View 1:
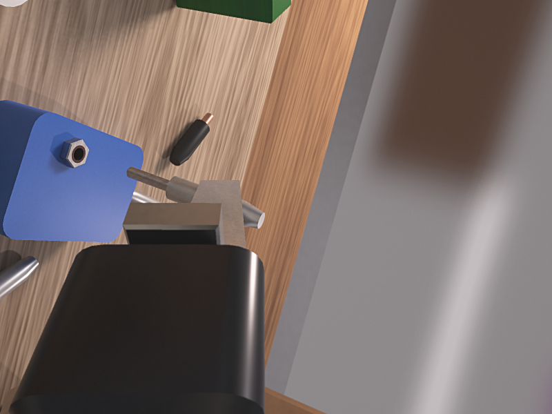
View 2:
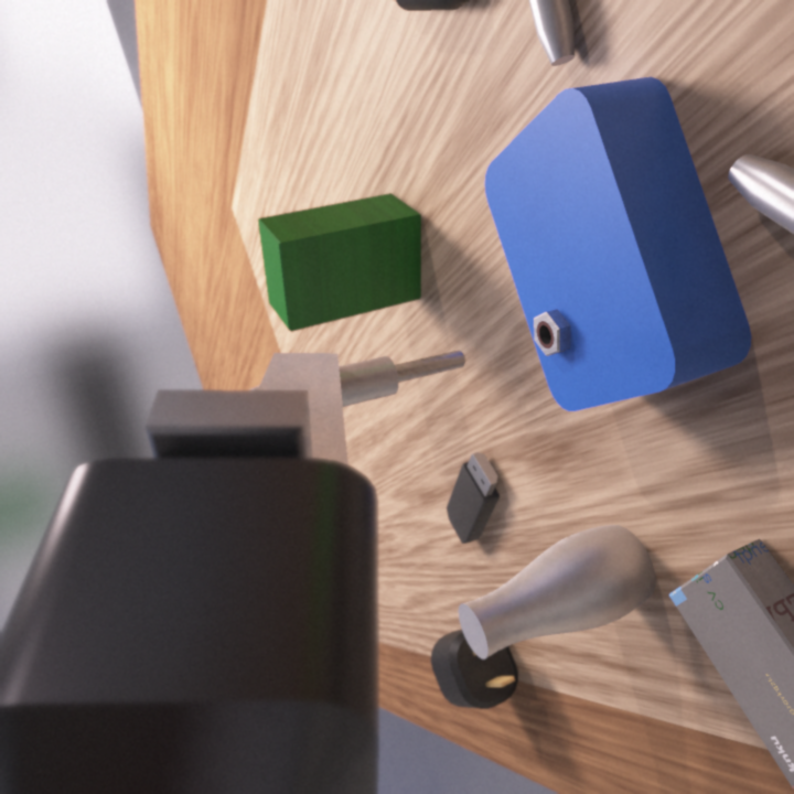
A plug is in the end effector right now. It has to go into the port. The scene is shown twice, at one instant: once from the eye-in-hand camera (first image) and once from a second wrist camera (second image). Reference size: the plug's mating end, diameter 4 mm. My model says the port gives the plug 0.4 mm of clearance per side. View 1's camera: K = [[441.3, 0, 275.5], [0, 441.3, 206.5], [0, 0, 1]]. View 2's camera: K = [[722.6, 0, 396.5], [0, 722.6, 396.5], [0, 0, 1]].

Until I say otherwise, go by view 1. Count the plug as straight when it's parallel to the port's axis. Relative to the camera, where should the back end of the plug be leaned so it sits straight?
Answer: Toward the camera
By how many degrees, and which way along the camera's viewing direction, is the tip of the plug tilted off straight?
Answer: 3° toward the camera
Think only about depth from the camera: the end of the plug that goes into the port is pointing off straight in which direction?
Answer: Toward the camera
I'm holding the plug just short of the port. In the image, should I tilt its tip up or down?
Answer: Down
